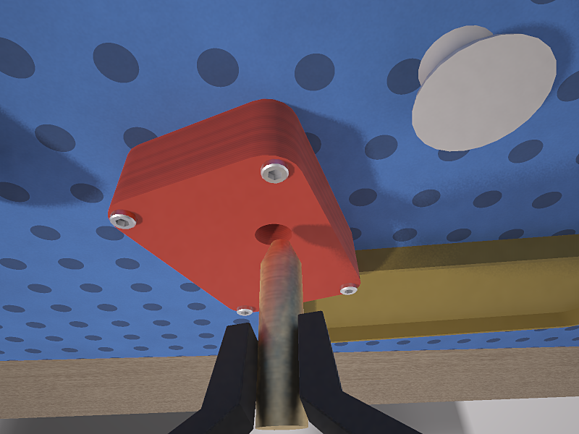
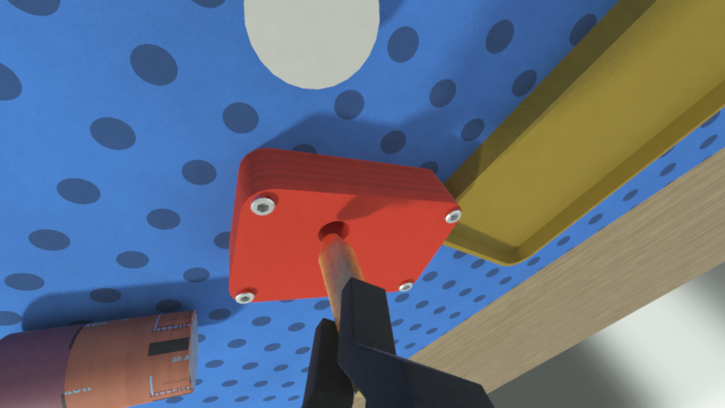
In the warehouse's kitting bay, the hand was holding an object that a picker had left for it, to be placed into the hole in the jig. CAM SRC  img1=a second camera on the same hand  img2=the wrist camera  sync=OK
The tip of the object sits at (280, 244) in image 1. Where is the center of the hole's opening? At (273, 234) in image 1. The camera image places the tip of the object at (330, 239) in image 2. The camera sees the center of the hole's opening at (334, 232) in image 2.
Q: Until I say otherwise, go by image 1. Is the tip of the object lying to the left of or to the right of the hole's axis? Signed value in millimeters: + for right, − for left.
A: 2
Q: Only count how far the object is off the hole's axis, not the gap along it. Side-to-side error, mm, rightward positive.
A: 2 mm
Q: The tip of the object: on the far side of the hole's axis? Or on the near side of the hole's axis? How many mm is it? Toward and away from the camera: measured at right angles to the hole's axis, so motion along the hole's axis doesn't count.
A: near side, 5 mm
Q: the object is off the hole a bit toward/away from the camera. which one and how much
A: toward, 5 mm
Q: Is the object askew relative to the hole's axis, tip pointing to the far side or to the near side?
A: near side
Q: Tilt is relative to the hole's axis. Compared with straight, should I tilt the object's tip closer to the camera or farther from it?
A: Farther from the camera.
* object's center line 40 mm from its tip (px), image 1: (281, 411)
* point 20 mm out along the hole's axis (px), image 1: (274, 298)
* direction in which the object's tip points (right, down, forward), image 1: [-0.02, -0.81, 0.58]
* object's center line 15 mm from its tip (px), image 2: (344, 280)
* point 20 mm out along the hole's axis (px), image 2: (350, 282)
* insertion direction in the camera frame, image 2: [-0.29, -0.65, 0.70]
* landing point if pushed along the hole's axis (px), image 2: (326, 224)
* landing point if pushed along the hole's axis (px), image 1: (280, 225)
